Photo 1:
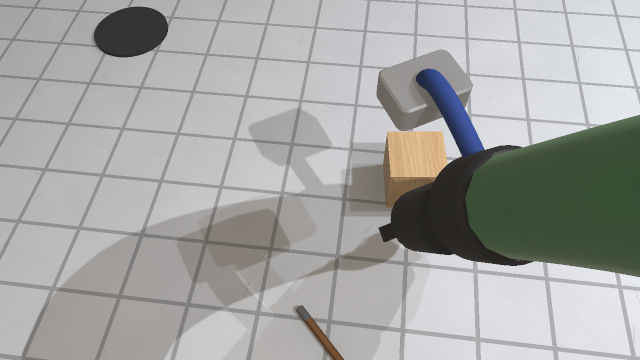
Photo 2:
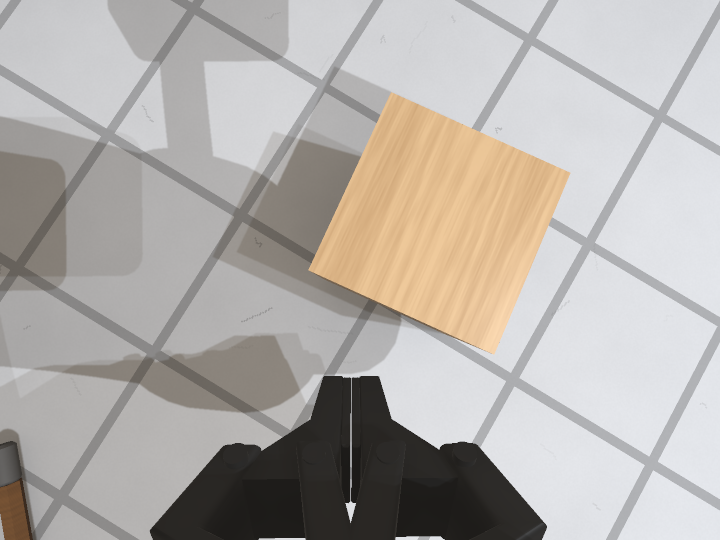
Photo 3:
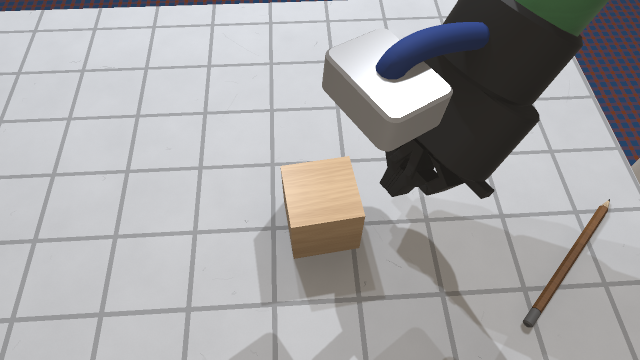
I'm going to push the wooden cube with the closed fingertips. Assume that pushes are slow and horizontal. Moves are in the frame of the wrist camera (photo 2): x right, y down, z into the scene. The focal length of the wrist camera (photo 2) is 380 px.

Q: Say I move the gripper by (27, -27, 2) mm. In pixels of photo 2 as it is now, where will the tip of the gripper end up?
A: (451, 300)

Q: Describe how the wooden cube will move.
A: It slides, and turns counterclockwise by about 25° (seen from above).

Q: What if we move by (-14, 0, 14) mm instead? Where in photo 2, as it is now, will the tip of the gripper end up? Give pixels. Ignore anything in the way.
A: (306, 388)
